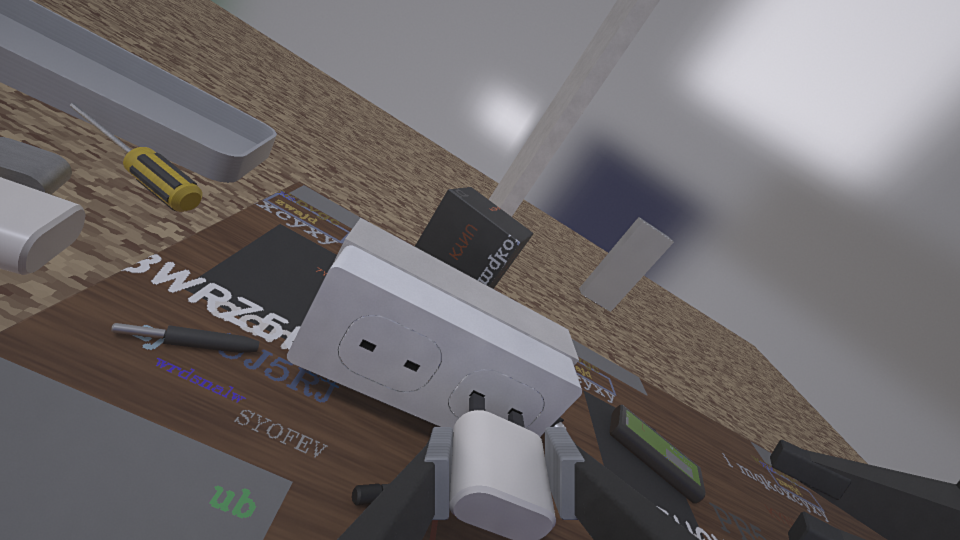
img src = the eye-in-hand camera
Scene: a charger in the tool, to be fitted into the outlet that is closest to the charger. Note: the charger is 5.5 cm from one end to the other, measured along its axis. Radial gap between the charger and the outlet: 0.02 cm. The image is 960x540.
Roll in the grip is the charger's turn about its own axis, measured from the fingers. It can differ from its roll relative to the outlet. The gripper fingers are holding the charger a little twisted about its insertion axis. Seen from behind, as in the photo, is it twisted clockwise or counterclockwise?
Clockwise
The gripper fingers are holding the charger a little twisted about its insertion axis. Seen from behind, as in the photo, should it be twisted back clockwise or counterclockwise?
Counterclockwise
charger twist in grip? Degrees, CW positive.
+31°
